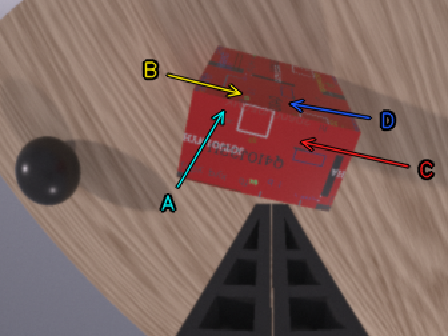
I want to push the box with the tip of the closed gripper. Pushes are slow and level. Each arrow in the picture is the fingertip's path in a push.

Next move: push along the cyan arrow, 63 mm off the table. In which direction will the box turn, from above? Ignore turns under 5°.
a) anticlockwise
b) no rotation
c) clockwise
c
